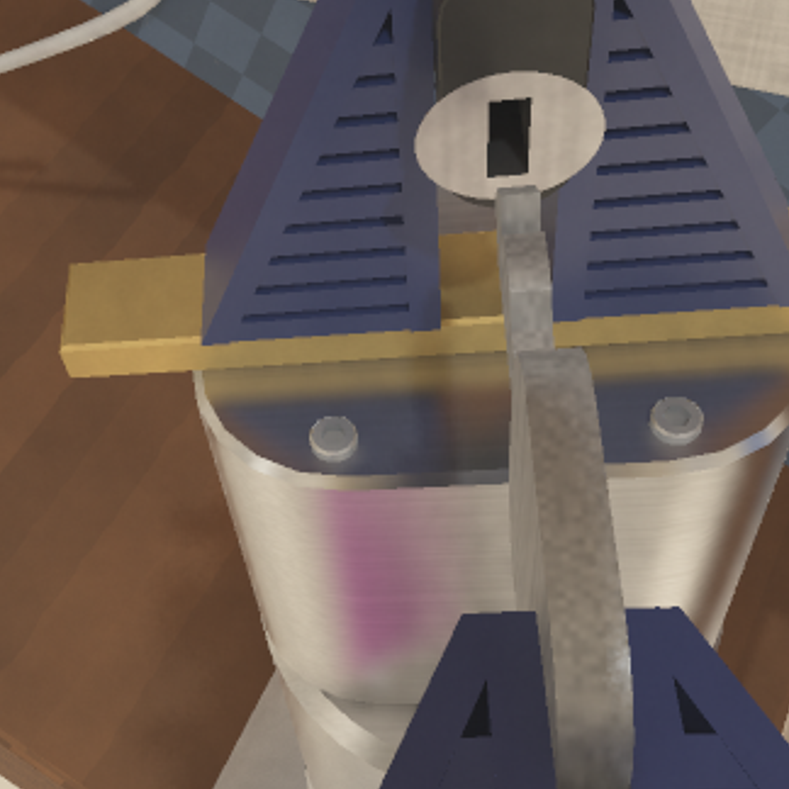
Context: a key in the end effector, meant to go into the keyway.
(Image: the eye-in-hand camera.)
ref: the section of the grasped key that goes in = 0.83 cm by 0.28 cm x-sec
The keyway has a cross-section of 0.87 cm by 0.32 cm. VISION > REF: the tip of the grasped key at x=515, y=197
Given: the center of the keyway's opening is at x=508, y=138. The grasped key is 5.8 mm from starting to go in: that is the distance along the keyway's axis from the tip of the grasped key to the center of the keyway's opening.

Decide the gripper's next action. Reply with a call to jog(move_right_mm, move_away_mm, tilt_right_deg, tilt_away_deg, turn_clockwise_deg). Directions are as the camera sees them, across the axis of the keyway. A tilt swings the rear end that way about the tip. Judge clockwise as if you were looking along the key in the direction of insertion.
jog(0.0, 0.0, 0, 0, 0)
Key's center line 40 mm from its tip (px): x=572, y=716
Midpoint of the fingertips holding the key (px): x=565, y=649
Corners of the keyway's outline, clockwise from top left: x=488, y=101, x=531, y=96, x=527, y=173, x=487, y=177
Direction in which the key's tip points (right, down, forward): [0.04, -0.86, 0.51]
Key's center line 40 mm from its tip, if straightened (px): x=572, y=716
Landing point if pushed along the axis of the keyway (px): x=508, y=138
